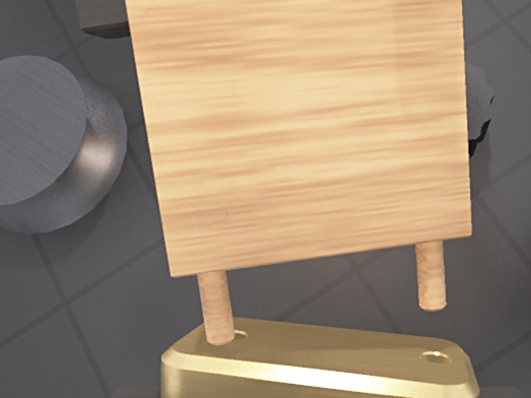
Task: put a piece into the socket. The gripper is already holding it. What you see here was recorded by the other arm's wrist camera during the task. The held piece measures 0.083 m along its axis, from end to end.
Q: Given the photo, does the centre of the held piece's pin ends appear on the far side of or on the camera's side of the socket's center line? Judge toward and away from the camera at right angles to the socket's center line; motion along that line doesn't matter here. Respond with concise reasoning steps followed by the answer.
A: Tip at [330, 323], socket at [330, 345]
Gap along the axis ≈ 5.8 mm
Pushed straight in, it lands at [328, 353]
Its miss has a component of 7.9 px towards the camera
Scale that way ≈ 1.76 px/mm
Offset = 7.9 / 1.76 = 4.5 mm
Answer: camera's side
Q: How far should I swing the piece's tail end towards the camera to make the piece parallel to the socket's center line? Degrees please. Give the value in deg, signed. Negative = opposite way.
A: -4
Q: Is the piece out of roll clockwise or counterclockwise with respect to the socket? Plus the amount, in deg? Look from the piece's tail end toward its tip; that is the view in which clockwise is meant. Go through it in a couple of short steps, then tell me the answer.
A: Across its tip, its midline runs from [208, 342] to [444, 305]
Matched to the socket, that would run from [216, 327] to [454, 319]
So it's rolled about 19° counterclockwise
Answer: counterclockwise, 19 degrees
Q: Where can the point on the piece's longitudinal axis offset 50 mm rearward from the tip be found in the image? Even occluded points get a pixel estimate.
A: [301, 41]
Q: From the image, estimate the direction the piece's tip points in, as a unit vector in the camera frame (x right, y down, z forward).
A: [0.10, 0.97, 0.20]
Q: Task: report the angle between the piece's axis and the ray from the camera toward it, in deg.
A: 69 degrees
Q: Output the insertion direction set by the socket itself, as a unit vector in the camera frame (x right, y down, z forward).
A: [-0.05, 0.99, 0.14]
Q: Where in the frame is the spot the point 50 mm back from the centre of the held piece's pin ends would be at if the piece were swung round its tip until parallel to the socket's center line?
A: [346, 44]
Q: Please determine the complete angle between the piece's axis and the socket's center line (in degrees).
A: 10 degrees
